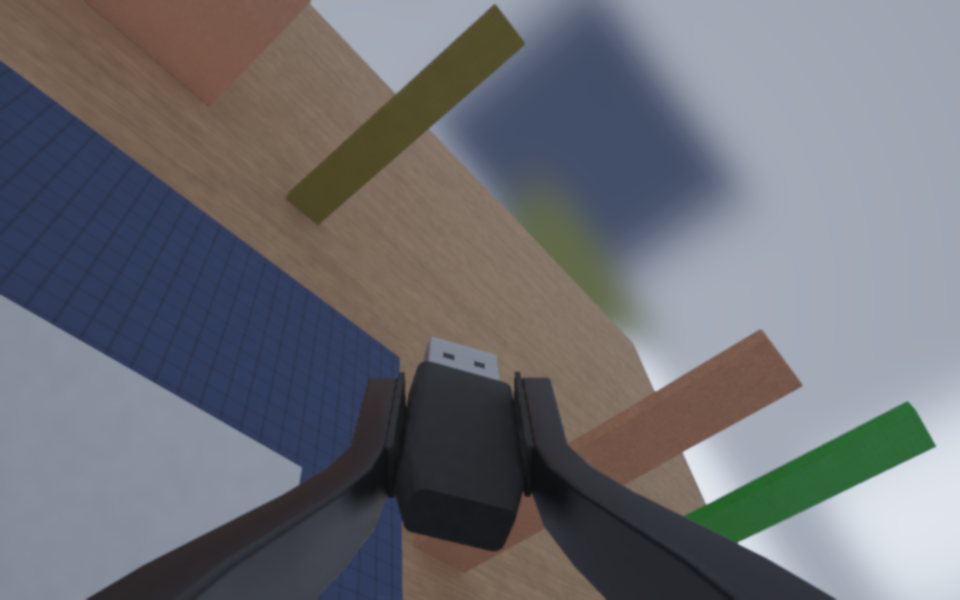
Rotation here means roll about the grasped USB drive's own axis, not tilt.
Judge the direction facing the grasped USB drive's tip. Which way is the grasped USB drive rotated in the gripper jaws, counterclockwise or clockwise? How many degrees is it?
17.7° counterclockwise
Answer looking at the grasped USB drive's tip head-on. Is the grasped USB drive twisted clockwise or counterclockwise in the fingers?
counterclockwise
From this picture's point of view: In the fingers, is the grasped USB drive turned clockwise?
yes
